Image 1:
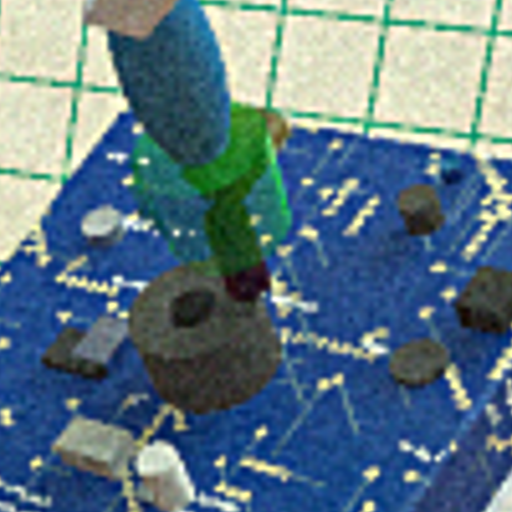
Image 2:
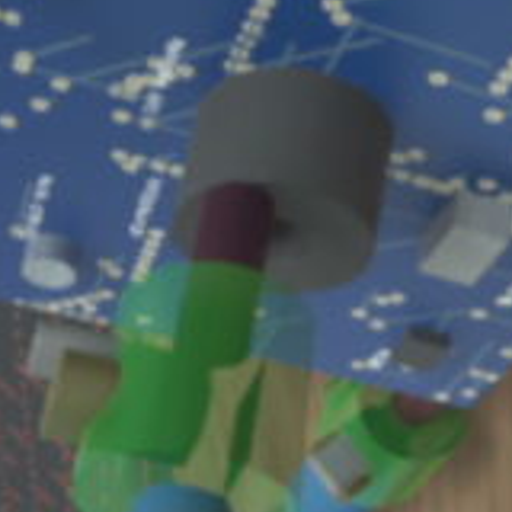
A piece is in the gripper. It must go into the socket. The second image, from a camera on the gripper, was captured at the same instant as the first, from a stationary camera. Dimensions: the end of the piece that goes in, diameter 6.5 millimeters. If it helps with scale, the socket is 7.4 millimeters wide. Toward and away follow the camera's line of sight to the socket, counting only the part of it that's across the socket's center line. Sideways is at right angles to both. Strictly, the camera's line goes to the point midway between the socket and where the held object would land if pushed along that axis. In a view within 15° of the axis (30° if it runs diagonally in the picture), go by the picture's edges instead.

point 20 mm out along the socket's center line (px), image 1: (149, 215)
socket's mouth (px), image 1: (191, 308)
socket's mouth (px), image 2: (272, 240)
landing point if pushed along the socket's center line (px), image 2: (243, 186)
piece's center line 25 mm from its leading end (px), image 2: (192, 458)
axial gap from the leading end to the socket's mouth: 1.7 mm
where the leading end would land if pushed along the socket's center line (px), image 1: (252, 294)
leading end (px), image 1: (249, 286)
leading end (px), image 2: (239, 202)

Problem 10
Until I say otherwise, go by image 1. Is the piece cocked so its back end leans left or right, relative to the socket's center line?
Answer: right

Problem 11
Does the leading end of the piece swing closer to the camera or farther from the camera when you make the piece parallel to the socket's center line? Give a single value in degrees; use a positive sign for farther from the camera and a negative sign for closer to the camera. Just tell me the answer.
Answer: -2

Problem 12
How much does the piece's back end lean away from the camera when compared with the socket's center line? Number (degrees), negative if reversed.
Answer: -2

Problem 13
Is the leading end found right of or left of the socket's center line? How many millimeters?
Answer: right, 8.6 mm

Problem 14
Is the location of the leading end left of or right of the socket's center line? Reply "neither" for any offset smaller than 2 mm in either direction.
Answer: right

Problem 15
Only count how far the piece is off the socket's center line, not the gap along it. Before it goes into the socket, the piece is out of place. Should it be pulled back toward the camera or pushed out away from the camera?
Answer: Pushed out

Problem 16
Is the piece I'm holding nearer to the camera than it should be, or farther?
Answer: It's nearer than it should be.
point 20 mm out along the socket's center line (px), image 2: (238, 436)
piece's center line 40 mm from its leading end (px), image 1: (178, 90)

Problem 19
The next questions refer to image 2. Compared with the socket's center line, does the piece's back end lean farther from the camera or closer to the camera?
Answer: closer

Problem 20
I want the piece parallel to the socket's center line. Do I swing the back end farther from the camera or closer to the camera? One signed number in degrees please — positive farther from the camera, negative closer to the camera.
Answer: +3
